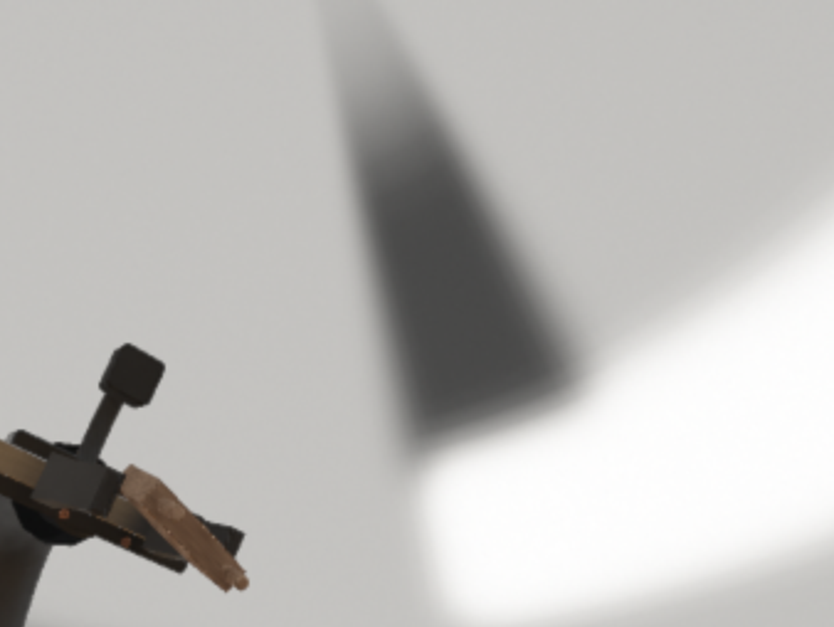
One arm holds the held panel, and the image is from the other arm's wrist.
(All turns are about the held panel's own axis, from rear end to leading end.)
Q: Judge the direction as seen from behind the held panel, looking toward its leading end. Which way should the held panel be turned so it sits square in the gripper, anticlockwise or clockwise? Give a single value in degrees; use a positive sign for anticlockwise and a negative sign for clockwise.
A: -20

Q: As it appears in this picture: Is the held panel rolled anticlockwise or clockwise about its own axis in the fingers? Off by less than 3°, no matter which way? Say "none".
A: Clockwise
